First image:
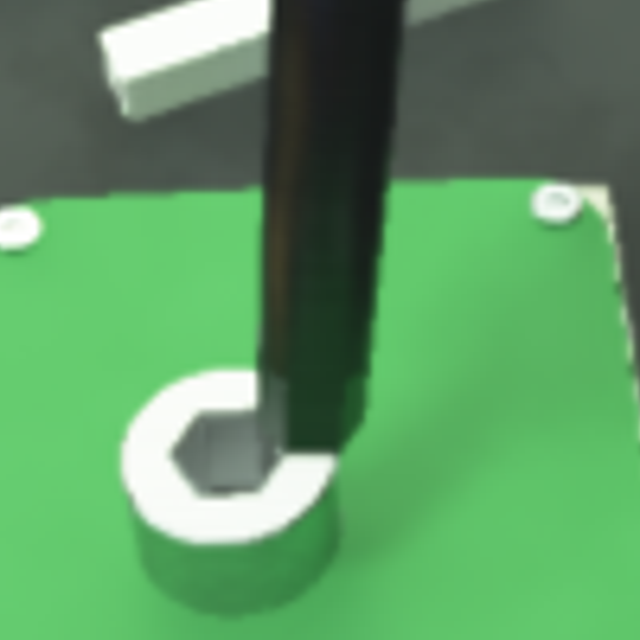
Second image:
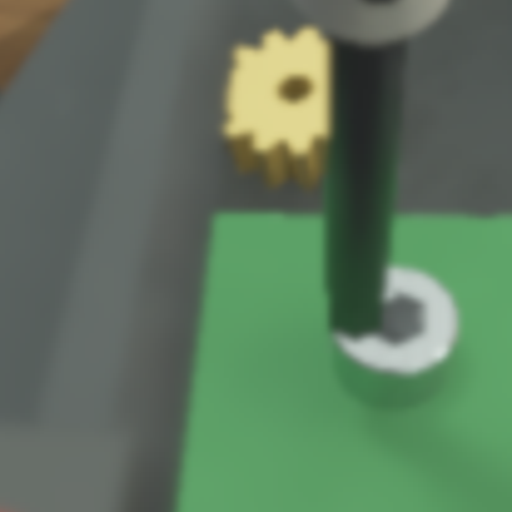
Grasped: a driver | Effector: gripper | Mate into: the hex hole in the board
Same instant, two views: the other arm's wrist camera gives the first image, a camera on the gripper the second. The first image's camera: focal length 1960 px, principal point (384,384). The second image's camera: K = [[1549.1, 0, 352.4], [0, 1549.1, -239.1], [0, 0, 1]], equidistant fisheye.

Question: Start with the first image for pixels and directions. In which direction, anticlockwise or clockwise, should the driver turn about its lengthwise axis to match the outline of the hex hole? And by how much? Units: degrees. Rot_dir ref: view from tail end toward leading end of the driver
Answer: 0°

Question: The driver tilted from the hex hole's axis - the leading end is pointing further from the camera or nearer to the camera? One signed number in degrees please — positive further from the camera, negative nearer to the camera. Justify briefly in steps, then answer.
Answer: If it were straight, the driver would be seen about 37° from end-on
It's seen about 39° from end-on
Its tail end leans 39 - 37 = 2° further from the camera, so its leading end points nearer to the camera
=> -2

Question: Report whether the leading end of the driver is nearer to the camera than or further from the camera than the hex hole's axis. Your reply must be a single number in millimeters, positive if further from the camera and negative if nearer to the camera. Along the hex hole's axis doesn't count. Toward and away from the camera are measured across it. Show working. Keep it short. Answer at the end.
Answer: The first image: leading end at (309,423), hex hole at (228,452)
The second image: leading end at (354,318), hex hole at (394,317)
Let g be the gap along the axis, d the offset away from the first image's camera, and s the offset to the right in the first image
s ≈ 7.2 mm
In the first image it looks 1.5 mm out along the axis: 0.6 g + 0.8 d - 0.03 s = 1.5
In the second image it looks -5.7 mm across the axis (right is positive): 0.99 d + 0.1 s = -5.7
Solving: g = 11.5 mm, d = -6.5 mm
=> -6.5

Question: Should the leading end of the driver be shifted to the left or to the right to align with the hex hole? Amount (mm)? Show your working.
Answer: Leading end at (309,423), hex hole at (228,452)
Gap along the axis ≈ 11.4 mm
Pushed straight in, it lands at (316,502)
Its miss has a component of 82.0 px to the right
Scale that way ≈ 11.4 px/mm
Offset = 82.0 / 11.4 = 7.2 mm
=> left, 7.2 mm

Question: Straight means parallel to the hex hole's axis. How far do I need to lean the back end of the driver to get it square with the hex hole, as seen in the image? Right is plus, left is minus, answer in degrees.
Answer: -5°
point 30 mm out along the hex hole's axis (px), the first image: (197,220)
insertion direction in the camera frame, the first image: [0.02, 0.62, 0.78]
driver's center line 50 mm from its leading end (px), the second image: (363,118)
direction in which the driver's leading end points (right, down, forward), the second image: [-0.02, 0.75, 0.66]
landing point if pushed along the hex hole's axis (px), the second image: (354,359)
